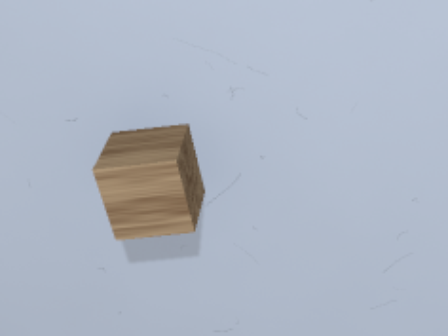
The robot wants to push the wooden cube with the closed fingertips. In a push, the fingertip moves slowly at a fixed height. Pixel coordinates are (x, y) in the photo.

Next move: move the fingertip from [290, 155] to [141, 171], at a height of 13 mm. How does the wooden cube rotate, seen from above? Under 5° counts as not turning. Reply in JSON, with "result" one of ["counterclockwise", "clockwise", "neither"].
{"result": "counterclockwise"}
